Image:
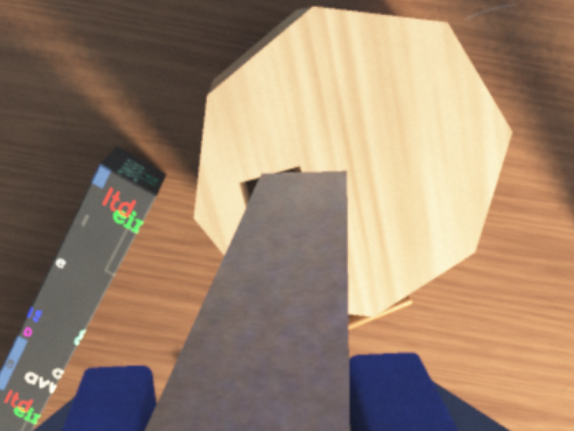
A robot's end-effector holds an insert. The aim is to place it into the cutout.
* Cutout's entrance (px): x=276, y=204
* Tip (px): x=304, y=212
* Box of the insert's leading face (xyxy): [261, 170, 347, 252]
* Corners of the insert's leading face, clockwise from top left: x=261, y=173, x=347, y=170, x=345, y=251, x=264, y=252
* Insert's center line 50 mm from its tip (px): x=285, y=312
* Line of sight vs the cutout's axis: 15°
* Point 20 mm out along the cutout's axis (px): x=280, y=222
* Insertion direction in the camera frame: [0.06, -0.42, 0.90]
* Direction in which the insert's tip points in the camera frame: [0.20, -0.45, 0.87]
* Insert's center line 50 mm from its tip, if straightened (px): x=336, y=302
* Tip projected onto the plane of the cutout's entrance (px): x=287, y=165
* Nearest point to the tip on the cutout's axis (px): x=289, y=262
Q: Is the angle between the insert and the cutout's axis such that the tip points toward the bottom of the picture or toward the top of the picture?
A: Up
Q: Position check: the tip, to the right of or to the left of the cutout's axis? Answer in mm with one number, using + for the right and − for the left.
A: 2
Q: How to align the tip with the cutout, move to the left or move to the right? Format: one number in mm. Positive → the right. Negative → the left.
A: -2
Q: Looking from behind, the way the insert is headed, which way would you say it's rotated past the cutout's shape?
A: Clockwise.
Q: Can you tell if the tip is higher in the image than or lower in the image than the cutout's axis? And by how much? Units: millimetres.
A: Higher, 12 mm
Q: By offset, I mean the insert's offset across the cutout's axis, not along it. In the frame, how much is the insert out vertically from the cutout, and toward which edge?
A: 12 mm, toward the top edge
